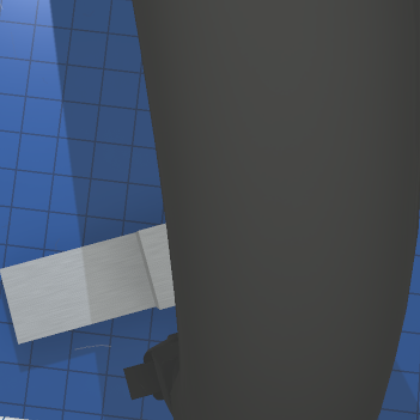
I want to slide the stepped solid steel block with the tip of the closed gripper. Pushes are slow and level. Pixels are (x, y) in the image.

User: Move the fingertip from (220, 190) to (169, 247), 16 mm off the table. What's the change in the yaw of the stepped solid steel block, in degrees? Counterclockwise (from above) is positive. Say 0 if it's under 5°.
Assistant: -9
